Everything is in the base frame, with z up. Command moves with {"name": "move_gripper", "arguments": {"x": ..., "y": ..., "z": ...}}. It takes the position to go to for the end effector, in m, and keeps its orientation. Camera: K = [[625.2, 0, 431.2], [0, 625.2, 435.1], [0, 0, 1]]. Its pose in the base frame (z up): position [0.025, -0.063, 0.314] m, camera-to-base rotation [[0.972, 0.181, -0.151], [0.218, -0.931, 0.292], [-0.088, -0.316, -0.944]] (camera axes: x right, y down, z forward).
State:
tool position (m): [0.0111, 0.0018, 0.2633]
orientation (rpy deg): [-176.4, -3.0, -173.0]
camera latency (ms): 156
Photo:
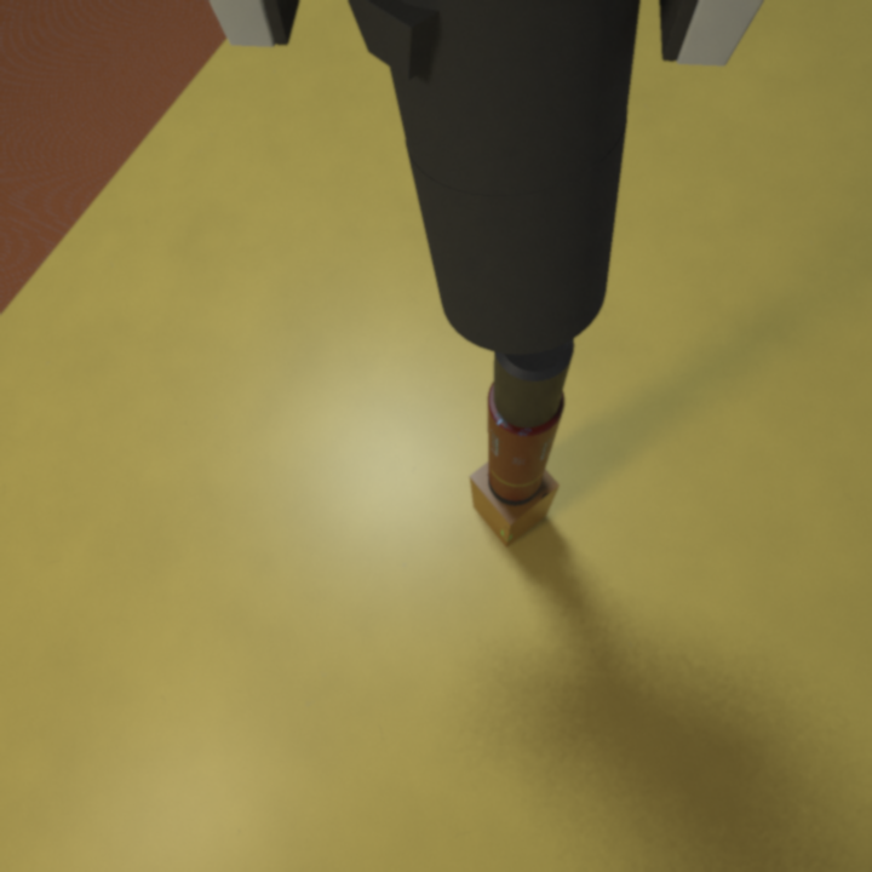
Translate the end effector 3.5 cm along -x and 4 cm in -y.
{"name": "move_gripper", "arguments": {"x": -0.0239, "y": -0.0382, "z": 0.2633}}
